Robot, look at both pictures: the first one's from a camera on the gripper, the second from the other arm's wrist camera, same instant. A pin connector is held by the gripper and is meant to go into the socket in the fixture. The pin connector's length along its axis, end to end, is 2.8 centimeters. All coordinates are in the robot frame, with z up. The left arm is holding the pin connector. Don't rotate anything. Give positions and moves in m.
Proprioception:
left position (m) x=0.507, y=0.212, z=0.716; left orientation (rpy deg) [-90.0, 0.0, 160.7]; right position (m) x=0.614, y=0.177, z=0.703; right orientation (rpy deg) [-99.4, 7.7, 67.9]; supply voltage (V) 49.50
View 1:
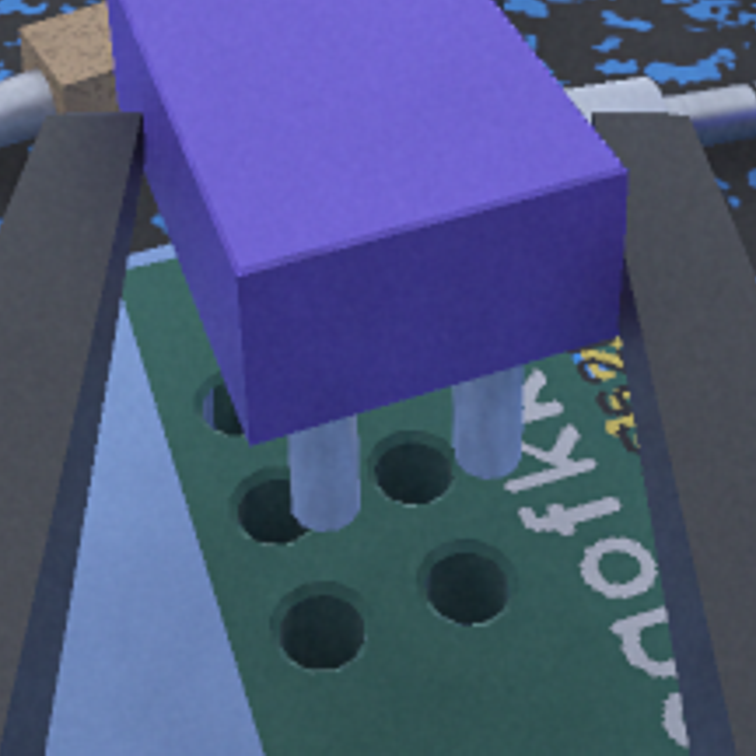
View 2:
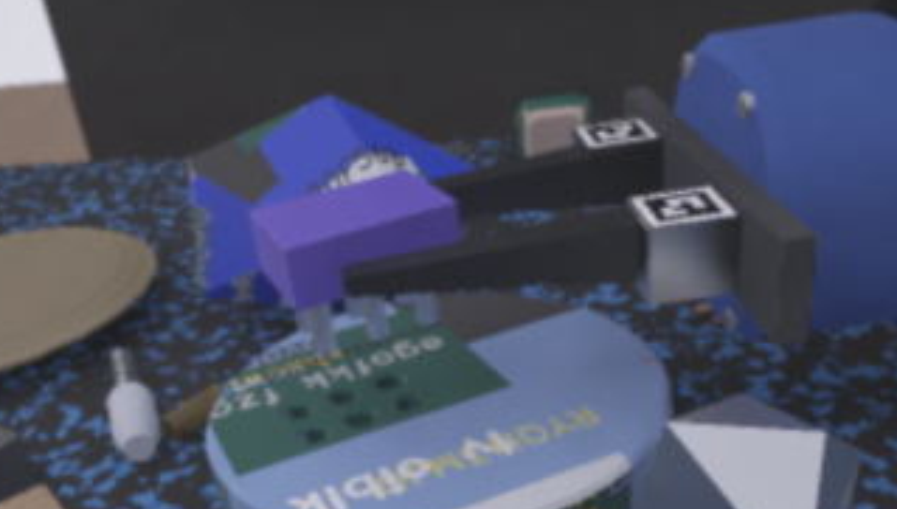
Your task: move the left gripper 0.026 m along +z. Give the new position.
x=0.507, y=0.212, z=0.742
